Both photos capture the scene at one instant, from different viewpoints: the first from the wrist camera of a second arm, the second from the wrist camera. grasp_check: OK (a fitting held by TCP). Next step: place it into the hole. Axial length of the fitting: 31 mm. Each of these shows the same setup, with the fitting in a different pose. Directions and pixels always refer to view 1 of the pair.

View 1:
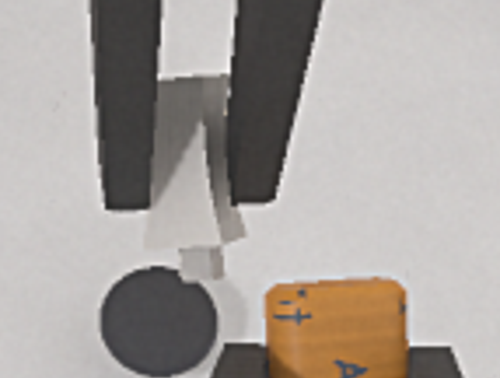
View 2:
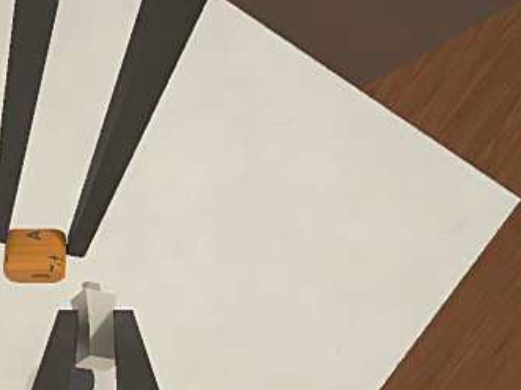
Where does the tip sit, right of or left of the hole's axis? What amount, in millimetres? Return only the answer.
18.9 mm left

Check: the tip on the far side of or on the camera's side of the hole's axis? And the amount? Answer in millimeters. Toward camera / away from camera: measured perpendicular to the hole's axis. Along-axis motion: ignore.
0.9 mm to the camera's side

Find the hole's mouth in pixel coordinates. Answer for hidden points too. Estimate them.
(321,284)

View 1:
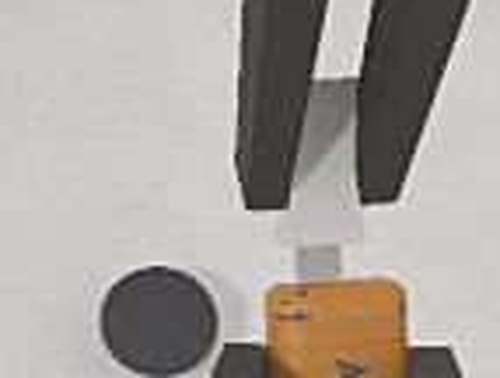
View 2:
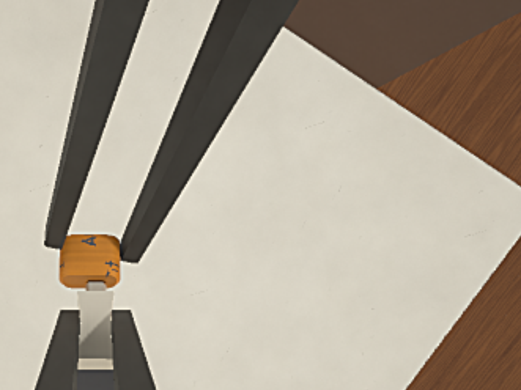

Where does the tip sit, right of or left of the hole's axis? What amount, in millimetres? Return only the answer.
0.0 mm

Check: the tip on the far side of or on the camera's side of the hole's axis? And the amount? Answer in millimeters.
0.0 mm

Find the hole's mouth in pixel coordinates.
(321,284)

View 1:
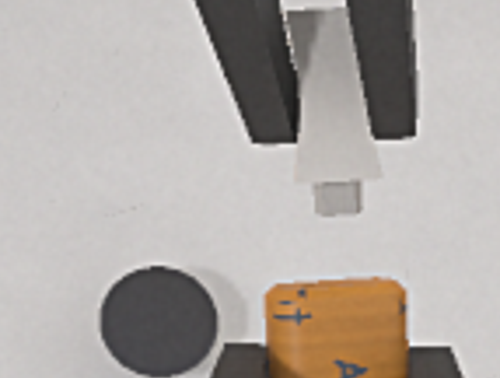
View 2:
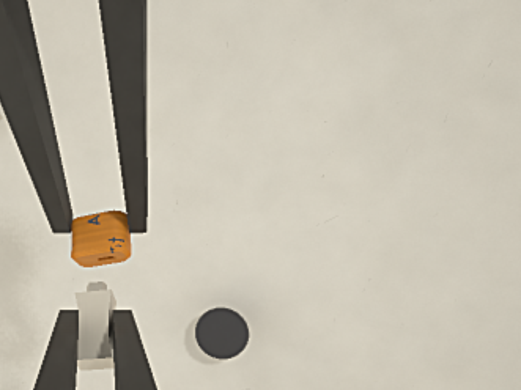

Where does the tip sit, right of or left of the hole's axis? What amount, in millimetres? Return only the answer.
3.3 mm right

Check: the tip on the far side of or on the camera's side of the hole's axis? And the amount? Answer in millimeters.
3.2 mm to the camera's side

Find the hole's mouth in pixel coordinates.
(321,284)
